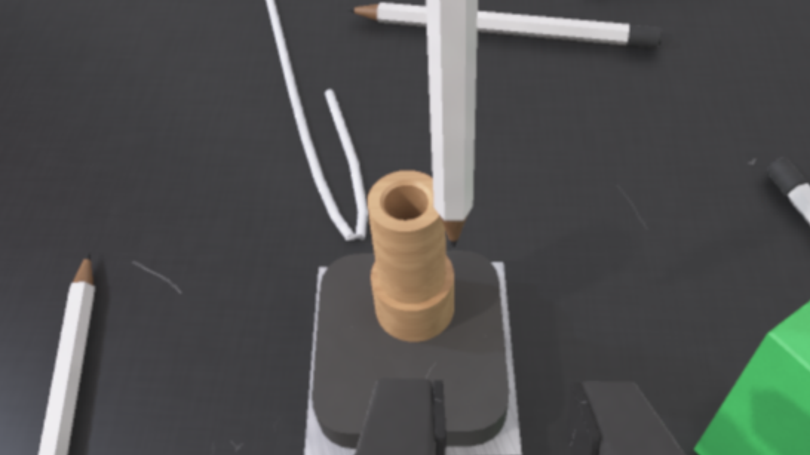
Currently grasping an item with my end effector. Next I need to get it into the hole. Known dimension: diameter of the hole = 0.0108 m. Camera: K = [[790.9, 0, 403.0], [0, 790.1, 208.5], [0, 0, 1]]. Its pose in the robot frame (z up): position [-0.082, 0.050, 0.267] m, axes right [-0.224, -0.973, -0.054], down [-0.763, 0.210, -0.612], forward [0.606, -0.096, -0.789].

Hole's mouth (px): (406, 200)
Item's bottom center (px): (453, 245)
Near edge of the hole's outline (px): (406, 218)
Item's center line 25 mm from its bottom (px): (453, 173)
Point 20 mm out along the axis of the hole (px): (401, 143)
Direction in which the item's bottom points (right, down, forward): [0.05, 0.61, 0.79]
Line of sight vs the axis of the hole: 38°
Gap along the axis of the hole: 1.4 mm
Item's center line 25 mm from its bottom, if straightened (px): (453, 173)
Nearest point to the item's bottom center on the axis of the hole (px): (405, 196)

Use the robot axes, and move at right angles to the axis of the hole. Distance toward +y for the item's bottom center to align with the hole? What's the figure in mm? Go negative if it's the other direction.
7.2

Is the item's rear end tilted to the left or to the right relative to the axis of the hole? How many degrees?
0°

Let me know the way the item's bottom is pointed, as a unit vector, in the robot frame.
[0.00, 0.00, -1.00]

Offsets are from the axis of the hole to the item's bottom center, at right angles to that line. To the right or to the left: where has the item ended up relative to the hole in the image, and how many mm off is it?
To the right, 10.5 mm

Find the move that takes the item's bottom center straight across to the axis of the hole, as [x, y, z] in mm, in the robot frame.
[16.7, 7.2, 0.0]

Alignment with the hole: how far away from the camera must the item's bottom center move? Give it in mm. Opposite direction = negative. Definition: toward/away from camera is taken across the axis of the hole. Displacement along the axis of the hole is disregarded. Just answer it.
14.8

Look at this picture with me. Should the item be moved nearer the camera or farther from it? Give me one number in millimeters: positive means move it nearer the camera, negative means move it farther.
-14.8 mm
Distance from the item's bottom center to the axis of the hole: 18.2 mm
